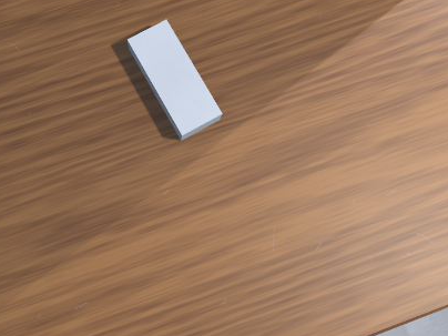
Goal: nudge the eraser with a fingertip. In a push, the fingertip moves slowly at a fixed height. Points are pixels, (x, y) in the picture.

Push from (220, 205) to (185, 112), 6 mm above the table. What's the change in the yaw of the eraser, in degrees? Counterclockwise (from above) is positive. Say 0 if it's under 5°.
0
